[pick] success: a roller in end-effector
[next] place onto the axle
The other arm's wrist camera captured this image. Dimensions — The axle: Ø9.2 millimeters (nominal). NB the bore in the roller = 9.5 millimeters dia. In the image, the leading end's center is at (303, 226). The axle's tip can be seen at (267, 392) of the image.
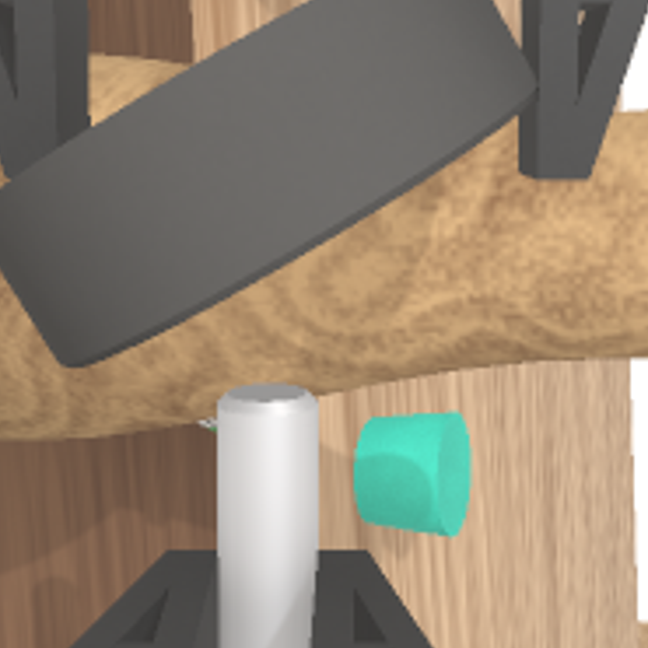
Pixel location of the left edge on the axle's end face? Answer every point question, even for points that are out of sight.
(227, 393)
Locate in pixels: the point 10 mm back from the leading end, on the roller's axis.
(247, 131)
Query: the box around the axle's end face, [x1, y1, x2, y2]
[227, 383, 307, 402]
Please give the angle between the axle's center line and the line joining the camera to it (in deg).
77
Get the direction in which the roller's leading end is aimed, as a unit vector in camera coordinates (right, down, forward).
[0.50, 0.86, 0.12]
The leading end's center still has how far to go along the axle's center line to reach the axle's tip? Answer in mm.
14.8 mm
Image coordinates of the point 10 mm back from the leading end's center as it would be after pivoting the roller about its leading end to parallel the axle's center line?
(303, 116)
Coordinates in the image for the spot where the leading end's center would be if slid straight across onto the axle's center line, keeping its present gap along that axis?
(266, 229)
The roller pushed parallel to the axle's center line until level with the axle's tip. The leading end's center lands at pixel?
(304, 384)
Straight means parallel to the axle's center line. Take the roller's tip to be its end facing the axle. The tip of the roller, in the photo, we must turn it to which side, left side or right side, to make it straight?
left
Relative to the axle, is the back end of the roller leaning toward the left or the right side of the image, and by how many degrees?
Toward the left side, 30 degrees
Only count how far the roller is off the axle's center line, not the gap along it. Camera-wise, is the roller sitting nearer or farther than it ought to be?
farther
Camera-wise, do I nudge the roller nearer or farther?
nearer
